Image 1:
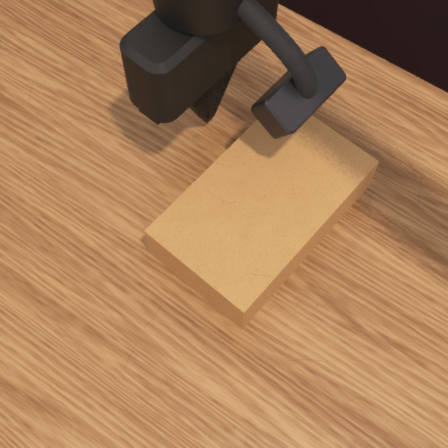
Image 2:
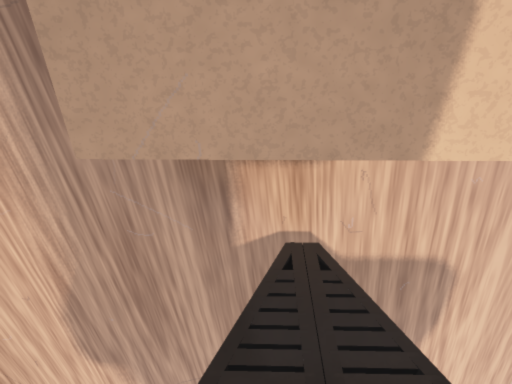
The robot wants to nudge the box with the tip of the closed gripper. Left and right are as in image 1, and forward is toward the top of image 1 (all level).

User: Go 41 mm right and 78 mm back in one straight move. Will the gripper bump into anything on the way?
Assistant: Yes
